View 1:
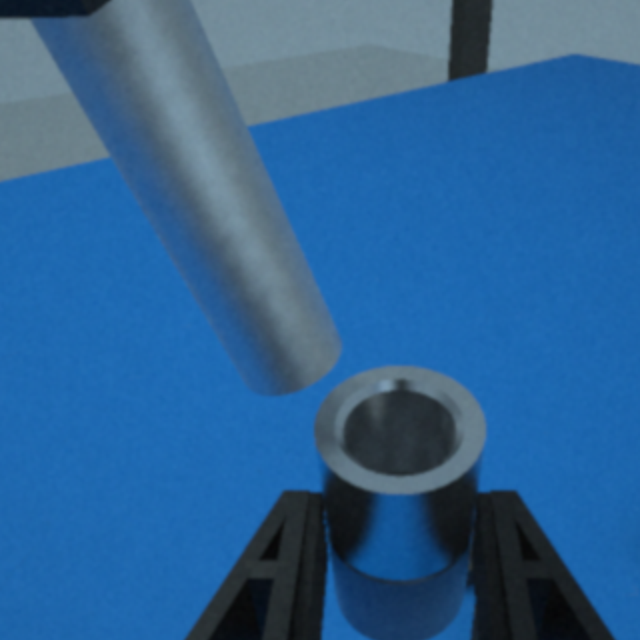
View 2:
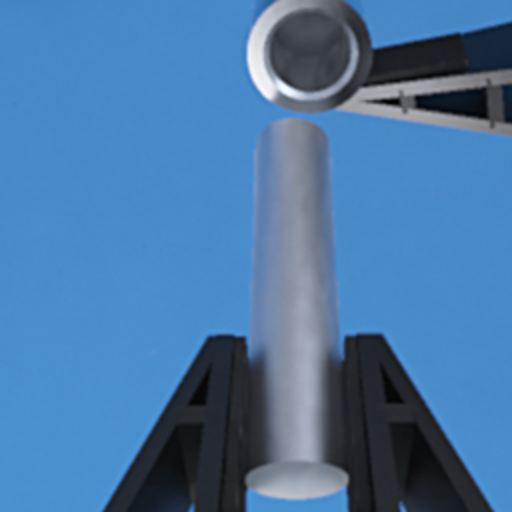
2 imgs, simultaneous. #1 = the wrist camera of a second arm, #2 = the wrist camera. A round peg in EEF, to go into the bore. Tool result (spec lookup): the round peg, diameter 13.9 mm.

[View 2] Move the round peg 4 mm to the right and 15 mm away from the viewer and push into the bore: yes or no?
No. That move goes the wrong way. Tilt the round peg's back end 17° toward the viewer, pivoting on its tip. Move the round peg 4 mm to the right and 15 mm toward the viewer. Then push it straight in.
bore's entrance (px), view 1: [400, 425]
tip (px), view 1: [292, 359]
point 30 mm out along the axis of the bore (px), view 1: [400, 226]
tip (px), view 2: [292, 146]
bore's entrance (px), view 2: [310, 55]
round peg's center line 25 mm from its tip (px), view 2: [294, 251]
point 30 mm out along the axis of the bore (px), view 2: [314, 128]
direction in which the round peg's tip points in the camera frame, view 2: [-0.01, -0.80, 0.60]
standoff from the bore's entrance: 6 mm
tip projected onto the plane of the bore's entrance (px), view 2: [292, 133]
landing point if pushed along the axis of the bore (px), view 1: [296, 389]
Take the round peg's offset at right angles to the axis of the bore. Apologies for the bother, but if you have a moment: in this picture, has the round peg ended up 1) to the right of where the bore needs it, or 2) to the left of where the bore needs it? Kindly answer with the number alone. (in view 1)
2
